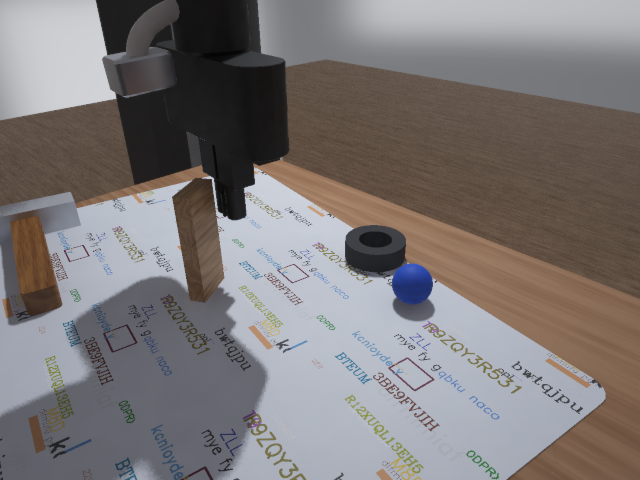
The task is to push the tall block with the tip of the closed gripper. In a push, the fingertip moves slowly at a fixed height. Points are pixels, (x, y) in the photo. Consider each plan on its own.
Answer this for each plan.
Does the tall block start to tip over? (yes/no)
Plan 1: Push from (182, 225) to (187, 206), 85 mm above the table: yes
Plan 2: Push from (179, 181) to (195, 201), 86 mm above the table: yes
